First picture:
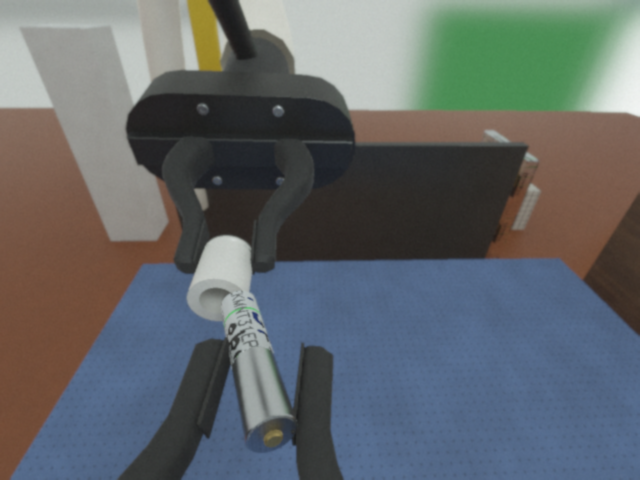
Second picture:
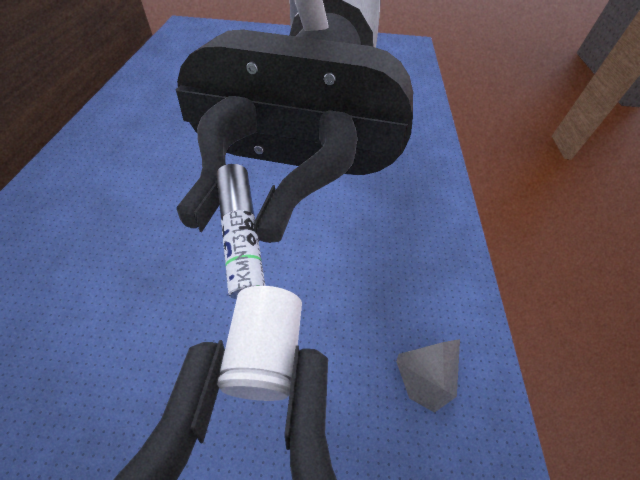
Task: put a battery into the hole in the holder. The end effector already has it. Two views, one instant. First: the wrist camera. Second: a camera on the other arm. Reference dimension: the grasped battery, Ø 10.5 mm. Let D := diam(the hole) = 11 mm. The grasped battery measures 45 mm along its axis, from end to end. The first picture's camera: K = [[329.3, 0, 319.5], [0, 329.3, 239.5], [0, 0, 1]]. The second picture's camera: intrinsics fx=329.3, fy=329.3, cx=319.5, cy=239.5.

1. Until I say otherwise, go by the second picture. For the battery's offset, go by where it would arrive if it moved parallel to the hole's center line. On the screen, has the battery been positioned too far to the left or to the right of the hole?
It has been positioned too far to the left.

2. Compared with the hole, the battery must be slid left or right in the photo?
Right

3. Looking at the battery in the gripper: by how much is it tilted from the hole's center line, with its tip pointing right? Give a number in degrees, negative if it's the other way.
18

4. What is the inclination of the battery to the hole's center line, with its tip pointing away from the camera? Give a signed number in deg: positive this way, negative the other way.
5
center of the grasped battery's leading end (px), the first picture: [238, 304]
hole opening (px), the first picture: [217, 300]
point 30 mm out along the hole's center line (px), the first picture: [194, 392]
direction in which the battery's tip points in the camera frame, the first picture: [-0.36, -0.41, 0.84]
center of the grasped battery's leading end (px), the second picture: [247, 293]
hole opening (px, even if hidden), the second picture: [269, 301]
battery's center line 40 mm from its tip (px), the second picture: [233, 182]
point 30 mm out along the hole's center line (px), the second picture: [283, 218]
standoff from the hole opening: 2 mm
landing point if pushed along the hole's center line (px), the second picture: [246, 299]
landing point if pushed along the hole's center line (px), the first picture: [239, 300]

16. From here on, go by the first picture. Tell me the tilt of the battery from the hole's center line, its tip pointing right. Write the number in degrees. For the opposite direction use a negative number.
-14

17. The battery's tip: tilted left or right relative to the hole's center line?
left
